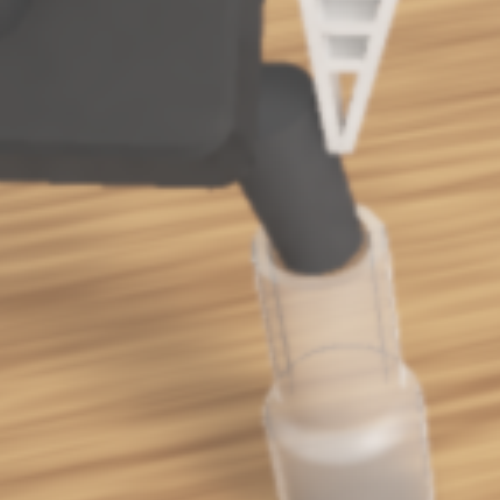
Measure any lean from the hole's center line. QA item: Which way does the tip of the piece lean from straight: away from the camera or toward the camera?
The tip leans 3° away from the camera.

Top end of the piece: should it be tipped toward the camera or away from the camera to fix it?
away

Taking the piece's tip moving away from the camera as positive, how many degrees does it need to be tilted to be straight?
-3°

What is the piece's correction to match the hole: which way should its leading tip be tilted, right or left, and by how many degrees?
Left, 10 degrees

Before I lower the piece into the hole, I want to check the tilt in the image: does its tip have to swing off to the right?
No

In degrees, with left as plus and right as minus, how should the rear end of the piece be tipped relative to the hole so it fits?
-10°

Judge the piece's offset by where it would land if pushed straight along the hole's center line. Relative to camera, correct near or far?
Far

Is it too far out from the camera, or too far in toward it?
Too far in toward the camera, 2.1 mm.
